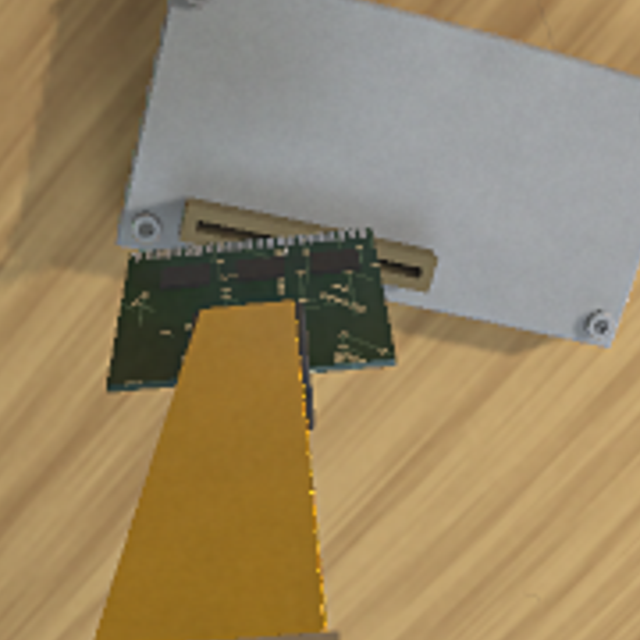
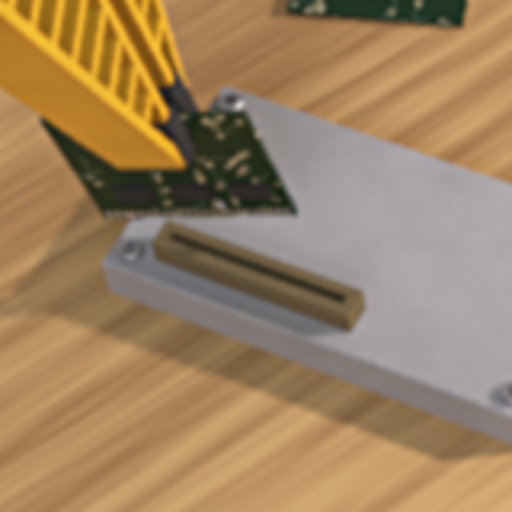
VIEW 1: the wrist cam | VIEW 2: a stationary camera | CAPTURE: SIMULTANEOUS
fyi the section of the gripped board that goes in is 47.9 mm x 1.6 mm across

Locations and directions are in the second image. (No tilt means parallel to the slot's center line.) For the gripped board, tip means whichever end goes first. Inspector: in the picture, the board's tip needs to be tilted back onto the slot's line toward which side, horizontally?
Left
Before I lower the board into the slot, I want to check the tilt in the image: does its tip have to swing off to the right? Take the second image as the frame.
No
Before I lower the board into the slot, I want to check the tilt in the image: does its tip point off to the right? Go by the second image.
Yes
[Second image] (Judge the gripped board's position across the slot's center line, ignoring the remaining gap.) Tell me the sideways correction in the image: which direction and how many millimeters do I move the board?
Right, 9.6 mm
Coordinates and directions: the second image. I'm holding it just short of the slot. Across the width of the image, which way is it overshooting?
To the left.
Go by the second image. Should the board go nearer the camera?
Yes
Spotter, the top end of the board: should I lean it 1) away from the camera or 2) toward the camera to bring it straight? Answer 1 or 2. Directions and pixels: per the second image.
1
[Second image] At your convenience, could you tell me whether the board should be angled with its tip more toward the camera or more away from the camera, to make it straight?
Toward
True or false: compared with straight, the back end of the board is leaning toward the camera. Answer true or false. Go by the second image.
true
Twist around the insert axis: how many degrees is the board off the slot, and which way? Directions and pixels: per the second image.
21°, counterclockwise
